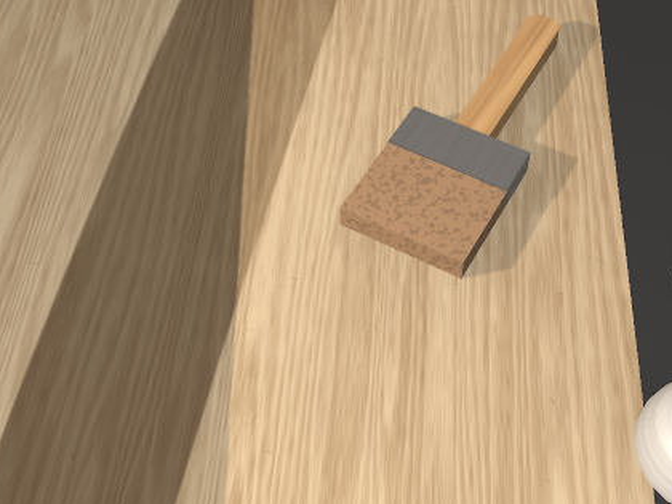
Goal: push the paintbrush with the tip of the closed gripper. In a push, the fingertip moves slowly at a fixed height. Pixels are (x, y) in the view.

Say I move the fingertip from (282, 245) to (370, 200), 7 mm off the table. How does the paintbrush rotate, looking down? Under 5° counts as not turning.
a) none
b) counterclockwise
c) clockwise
a
